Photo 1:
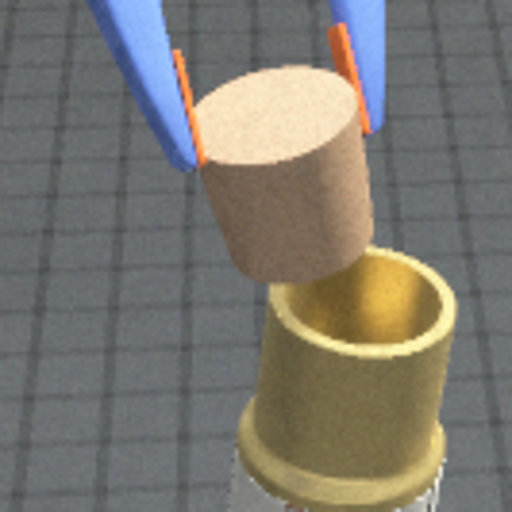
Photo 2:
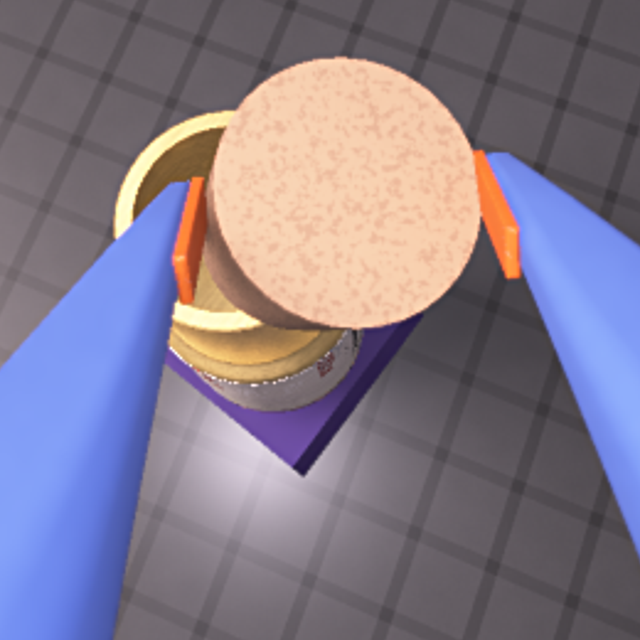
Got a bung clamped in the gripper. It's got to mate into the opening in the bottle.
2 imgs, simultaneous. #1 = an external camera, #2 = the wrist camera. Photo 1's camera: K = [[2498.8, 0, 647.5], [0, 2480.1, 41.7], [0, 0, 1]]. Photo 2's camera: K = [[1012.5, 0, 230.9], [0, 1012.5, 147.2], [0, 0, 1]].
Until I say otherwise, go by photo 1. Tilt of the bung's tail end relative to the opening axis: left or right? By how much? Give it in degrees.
17 degrees left
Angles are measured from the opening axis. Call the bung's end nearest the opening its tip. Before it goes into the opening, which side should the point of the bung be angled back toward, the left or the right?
It should be angled back toward the left.
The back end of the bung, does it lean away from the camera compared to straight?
No
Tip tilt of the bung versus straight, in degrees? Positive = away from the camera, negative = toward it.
+3°
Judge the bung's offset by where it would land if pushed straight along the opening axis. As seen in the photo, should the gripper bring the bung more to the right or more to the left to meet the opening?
It should bring it more to the right.
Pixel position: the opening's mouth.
(363, 298)
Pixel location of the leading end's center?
(302, 240)
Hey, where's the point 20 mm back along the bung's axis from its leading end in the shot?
(282, 160)
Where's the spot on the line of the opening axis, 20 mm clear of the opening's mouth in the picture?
(375, 218)
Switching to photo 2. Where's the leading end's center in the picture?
(295, 232)
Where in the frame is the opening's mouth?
(226, 216)
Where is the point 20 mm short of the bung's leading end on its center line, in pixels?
(327, 206)
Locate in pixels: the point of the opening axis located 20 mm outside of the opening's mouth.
(208, 176)
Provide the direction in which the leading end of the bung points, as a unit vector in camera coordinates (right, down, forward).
[-0.15, 0.25, 0.95]
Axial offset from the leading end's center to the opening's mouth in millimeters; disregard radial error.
12.3 mm
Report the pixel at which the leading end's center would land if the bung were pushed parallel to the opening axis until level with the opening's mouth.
(300, 254)
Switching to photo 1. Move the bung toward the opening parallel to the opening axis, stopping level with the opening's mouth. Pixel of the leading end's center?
(295, 289)
